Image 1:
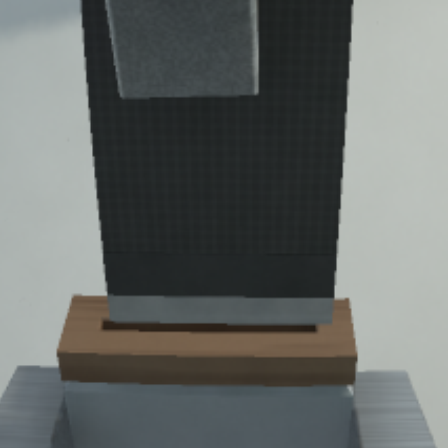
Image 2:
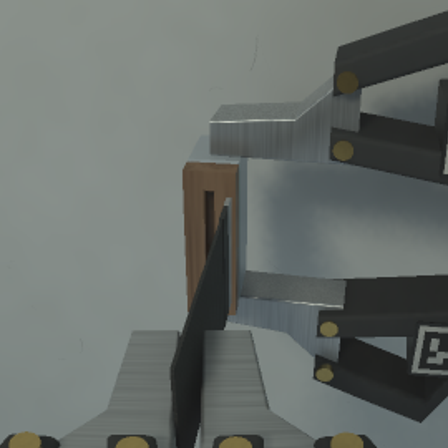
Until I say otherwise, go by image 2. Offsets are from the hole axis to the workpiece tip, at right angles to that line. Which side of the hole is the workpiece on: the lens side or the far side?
the lens side
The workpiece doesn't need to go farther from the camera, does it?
Yes, it does.
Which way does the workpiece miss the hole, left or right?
right
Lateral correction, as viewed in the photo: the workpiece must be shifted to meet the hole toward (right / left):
Left
